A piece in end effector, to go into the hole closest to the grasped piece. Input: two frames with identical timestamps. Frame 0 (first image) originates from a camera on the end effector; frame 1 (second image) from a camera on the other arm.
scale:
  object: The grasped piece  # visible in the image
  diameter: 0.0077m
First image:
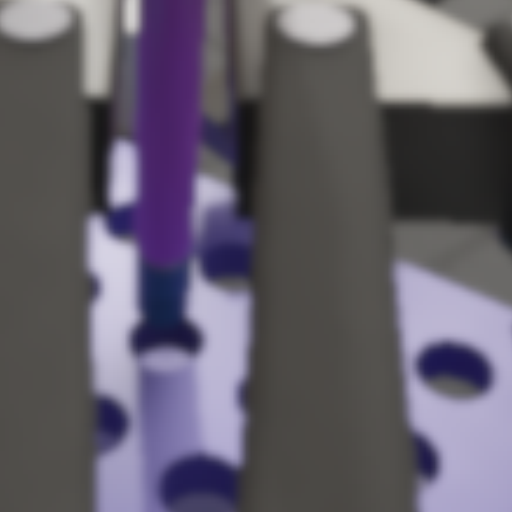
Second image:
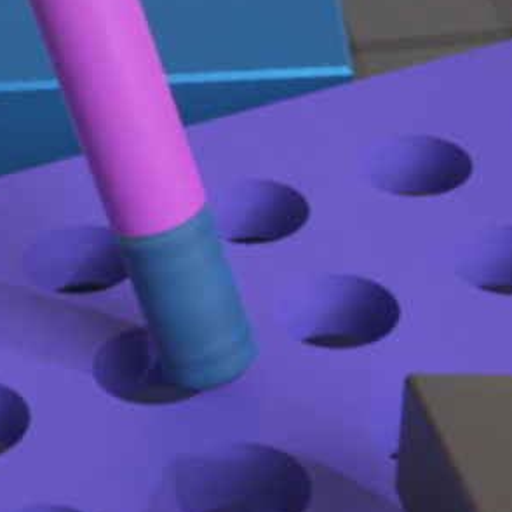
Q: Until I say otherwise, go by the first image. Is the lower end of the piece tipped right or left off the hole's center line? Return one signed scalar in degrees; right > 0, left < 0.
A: -1.1

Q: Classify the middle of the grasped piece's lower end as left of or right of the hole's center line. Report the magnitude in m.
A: left, 0.0006 m
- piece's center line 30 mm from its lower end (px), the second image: (94, 34)

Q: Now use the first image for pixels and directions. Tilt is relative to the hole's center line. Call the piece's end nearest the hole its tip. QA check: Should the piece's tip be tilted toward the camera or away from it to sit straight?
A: The tip should be tilted 17.7° toward the camera.

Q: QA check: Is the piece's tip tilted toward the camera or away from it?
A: The tip is tilted 17.7° away from the camera.
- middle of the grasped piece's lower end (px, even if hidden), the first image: (161, 304)
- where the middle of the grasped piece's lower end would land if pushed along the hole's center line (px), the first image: (161, 310)
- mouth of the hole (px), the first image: (165, 340)
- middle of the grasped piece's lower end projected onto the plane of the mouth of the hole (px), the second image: (214, 380)
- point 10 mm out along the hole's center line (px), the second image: (150, 264)
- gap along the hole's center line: 0.0010 m
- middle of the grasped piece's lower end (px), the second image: (214, 370)

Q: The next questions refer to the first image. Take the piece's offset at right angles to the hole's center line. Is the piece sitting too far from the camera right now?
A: Yes

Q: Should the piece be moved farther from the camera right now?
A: No
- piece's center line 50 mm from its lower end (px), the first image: (170, 55)
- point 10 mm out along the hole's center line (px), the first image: (166, 276)
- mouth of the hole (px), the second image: (155, 364)

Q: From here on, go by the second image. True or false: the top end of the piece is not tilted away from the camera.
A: False

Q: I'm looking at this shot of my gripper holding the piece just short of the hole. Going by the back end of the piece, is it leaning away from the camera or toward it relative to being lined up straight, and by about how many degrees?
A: Away from the camera, 8.8°
